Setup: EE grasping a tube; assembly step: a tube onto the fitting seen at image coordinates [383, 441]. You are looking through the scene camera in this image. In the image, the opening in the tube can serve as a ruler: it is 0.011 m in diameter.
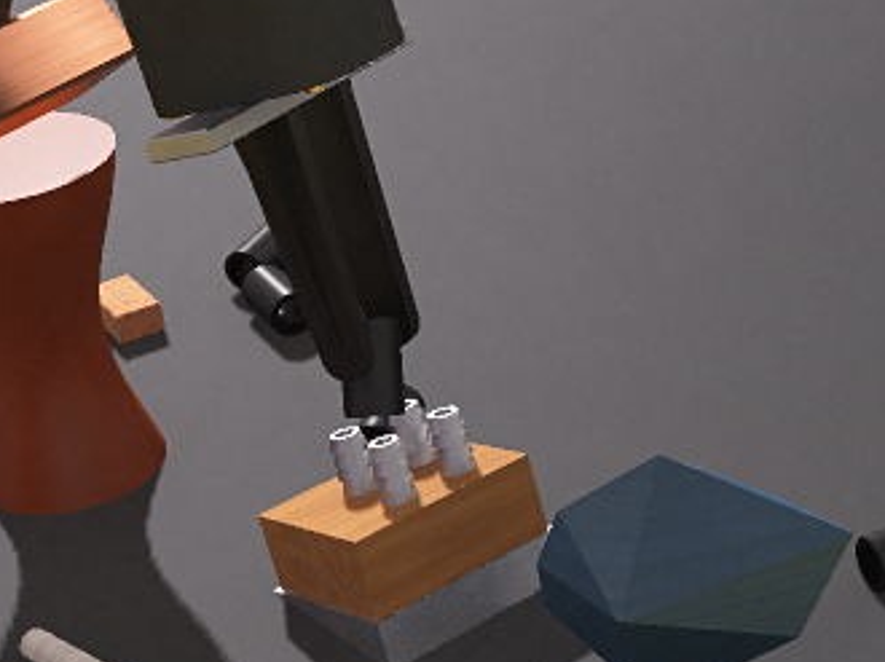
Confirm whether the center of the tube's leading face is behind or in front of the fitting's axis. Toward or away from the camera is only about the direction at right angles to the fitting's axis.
in front

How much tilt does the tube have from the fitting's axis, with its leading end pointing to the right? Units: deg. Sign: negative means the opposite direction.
-13

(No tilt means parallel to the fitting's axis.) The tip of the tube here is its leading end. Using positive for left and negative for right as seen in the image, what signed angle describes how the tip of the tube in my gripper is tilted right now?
13°

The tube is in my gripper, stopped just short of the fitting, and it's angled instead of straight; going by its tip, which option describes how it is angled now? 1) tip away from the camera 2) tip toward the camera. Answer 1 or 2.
2

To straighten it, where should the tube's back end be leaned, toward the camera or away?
It should be leaned toward the camera.
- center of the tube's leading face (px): (374, 416)
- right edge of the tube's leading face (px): (405, 414)
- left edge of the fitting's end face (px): (368, 445)
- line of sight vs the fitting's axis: 73°
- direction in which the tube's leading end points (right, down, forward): [0.07, 1.00, -0.01]
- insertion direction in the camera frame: [0.24, 0.93, 0.28]
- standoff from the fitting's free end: 10.3 mm
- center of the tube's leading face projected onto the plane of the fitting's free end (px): (385, 452)
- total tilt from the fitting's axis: 20°
